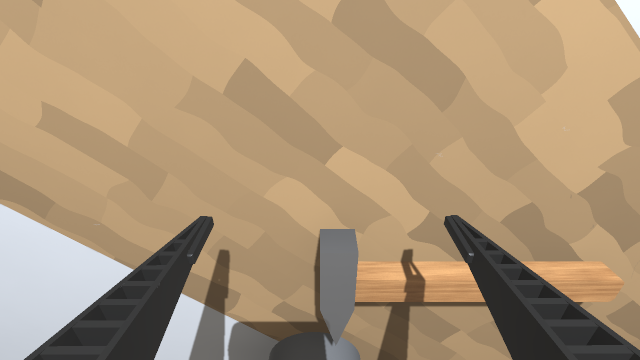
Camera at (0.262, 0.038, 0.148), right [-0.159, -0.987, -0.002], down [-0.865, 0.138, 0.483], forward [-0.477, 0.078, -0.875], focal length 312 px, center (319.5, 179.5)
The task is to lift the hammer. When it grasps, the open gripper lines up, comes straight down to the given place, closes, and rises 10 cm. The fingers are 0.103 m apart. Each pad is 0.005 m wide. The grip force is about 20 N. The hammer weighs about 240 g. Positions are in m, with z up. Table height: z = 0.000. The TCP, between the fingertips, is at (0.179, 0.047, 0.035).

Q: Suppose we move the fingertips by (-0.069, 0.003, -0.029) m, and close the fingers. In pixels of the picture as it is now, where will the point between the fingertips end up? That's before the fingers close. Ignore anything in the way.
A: (338, 281)

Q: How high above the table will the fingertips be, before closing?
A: 0.006 m

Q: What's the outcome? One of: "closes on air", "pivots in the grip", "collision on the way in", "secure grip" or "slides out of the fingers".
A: collision on the way in

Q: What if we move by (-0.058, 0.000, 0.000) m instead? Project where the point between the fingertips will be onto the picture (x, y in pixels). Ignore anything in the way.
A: (344, 306)

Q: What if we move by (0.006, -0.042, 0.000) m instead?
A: (424, 196)

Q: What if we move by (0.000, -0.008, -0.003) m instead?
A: (345, 214)

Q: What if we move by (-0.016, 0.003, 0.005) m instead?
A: (326, 256)

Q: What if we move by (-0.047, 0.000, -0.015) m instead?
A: (340, 271)

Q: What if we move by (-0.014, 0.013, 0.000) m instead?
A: (304, 247)

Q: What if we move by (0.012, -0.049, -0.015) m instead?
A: (430, 165)

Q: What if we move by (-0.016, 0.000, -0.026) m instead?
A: (331, 215)
